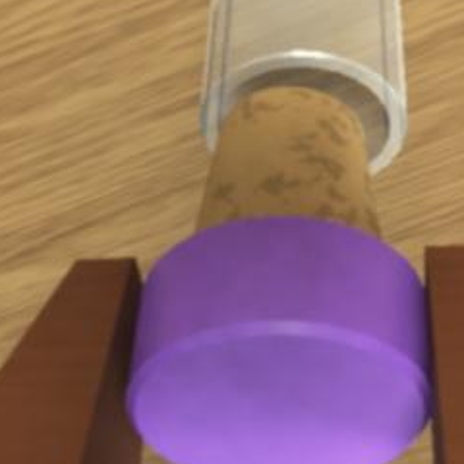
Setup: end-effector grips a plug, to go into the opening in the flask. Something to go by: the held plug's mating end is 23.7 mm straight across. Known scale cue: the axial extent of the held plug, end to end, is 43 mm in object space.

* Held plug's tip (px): [292, 141]
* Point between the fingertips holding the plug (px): [285, 280]
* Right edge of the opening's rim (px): [389, 131]
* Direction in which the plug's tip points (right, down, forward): [-0.06, -0.74, 0.67]
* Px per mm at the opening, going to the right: 7.2
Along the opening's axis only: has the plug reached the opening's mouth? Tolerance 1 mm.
No
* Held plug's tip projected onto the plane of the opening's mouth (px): [293, 117]
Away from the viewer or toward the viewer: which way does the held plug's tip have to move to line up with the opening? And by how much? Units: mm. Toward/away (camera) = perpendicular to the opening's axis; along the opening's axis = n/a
Away, 2 mm
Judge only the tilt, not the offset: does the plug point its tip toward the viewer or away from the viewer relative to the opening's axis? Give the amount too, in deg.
Away, 4°
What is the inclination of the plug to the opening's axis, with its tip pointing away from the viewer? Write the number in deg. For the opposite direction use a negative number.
+4
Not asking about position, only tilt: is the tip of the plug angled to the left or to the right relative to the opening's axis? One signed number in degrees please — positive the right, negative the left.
0
